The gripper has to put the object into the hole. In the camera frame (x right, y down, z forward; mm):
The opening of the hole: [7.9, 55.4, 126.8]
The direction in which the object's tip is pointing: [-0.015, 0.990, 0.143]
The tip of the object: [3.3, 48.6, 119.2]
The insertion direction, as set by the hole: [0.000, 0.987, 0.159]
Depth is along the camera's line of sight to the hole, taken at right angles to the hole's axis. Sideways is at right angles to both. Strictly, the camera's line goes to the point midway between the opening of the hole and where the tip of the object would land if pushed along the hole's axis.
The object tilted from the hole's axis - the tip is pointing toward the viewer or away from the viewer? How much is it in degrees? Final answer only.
Toward, 1 degree
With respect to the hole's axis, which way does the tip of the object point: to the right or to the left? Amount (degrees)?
Left, 1 degree
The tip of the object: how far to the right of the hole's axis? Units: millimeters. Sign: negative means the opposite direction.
-4
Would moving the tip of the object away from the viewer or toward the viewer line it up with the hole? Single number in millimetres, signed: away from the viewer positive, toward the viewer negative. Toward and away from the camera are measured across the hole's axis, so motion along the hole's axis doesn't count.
7
